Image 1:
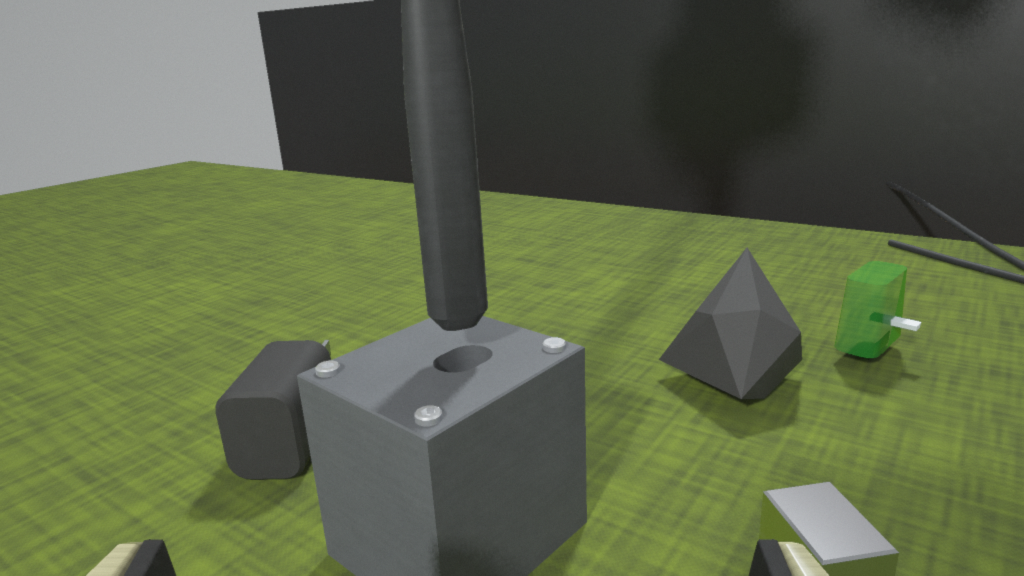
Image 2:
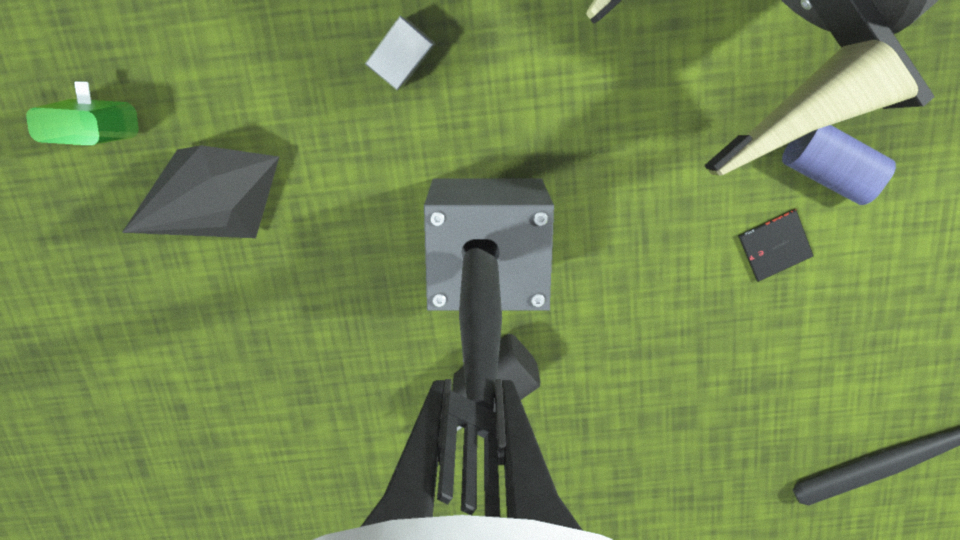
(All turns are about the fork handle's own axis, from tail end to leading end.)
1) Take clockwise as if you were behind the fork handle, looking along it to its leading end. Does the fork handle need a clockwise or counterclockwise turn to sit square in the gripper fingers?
counterclockwise
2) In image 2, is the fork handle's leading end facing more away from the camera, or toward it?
away
